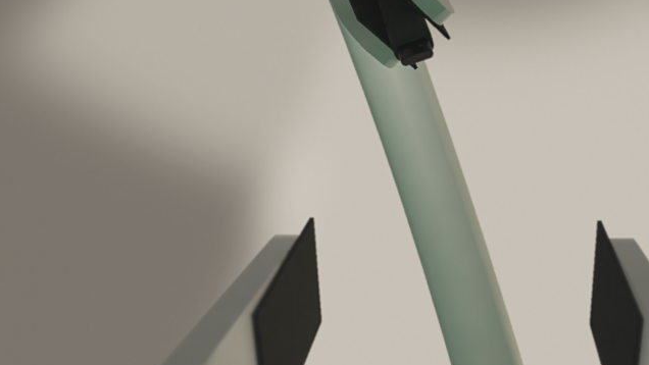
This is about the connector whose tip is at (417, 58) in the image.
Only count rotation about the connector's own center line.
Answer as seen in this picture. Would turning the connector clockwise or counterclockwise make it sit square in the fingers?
Counterclockwise
